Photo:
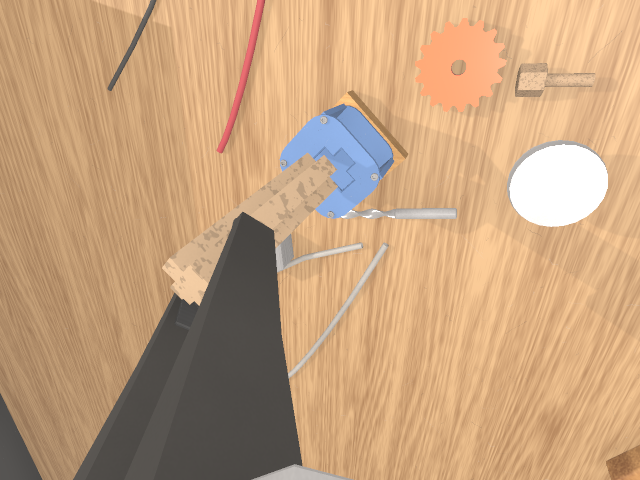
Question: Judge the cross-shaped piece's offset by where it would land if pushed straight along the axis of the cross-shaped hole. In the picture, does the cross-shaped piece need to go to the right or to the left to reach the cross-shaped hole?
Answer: It needs to go to the right.

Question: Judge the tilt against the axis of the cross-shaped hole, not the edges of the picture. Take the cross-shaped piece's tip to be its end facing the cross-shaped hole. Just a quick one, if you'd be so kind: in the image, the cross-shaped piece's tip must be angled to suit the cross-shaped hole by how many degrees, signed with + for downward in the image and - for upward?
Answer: +10°

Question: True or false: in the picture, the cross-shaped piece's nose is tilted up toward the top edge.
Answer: True

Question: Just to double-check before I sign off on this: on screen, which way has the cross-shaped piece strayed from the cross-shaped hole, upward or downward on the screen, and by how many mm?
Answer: Upward, 1.0 mm

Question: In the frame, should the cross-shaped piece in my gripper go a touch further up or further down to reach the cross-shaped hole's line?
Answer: down

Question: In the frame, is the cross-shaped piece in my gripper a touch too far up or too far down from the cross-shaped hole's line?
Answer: up

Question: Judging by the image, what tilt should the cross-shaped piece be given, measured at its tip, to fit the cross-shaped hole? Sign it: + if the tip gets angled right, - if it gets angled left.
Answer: -10°
